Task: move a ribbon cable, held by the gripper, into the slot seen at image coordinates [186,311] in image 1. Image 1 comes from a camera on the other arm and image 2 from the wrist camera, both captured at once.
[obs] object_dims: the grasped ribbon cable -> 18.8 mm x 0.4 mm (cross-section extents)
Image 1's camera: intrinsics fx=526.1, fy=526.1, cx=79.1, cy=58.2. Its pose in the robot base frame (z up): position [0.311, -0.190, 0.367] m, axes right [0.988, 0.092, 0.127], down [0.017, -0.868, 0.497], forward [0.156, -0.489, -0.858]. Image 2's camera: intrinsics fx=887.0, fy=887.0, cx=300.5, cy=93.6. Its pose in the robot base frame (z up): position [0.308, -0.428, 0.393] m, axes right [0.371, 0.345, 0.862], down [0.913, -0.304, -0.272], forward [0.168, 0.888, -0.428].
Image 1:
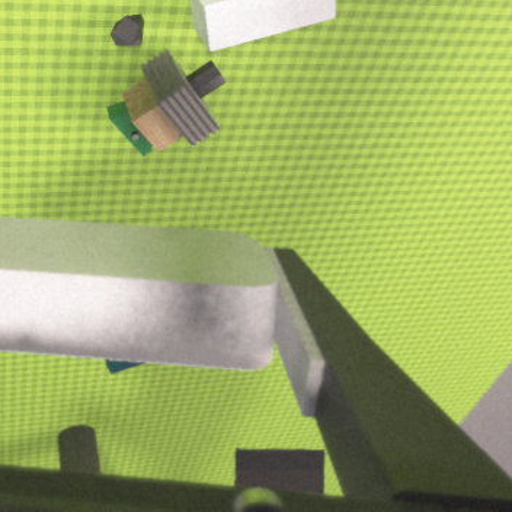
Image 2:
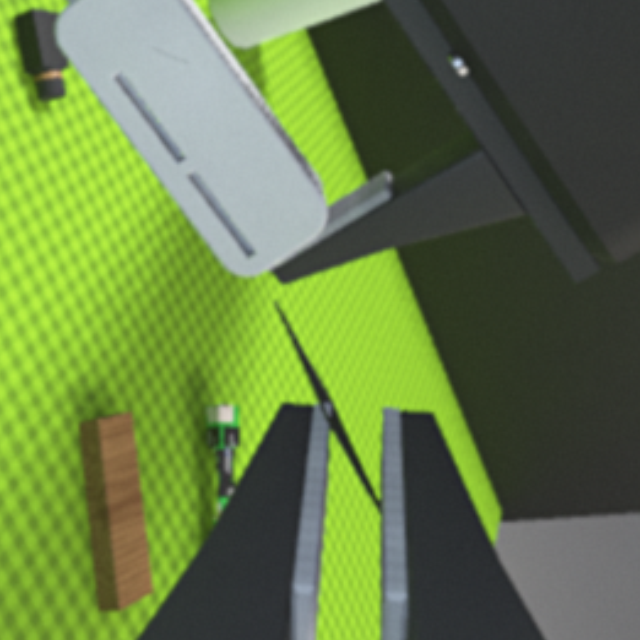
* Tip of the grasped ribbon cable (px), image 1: (280, 449)
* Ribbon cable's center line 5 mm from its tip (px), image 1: (279, 474)
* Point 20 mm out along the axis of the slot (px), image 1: (181, 399)
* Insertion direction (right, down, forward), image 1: [0.03, -0.99, -0.10]
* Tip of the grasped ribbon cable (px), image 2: (301, 347)
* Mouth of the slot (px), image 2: (221, 215)
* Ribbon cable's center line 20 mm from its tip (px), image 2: (324, 397)
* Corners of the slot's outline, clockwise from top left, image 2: (186, 176), (194, 170), (255, 253), (248, 258)
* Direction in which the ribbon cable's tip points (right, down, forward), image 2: [-0.16, -0.08, 0.98]
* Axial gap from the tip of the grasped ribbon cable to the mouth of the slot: 27 mm
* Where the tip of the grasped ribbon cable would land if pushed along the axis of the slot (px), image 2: (296, 286)
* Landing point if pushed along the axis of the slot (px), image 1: (289, 328)

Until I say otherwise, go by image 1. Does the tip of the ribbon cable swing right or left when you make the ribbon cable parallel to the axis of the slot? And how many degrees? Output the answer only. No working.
2 degrees right

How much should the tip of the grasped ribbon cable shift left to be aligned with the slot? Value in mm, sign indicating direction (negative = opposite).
20

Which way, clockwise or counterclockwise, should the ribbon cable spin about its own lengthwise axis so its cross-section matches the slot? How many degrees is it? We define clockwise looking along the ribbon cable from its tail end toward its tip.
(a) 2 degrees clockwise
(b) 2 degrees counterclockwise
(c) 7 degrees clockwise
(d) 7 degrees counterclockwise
d

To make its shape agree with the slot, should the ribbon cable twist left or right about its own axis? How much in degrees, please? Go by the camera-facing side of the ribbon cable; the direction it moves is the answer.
7 degrees left

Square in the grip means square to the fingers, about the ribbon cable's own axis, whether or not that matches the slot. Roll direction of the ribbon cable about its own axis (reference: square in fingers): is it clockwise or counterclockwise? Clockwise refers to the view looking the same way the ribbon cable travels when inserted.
Counterclockwise

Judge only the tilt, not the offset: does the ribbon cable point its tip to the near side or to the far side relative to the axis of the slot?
Far side

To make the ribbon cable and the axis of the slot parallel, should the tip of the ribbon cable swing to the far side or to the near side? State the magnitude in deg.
9 degrees to the near side
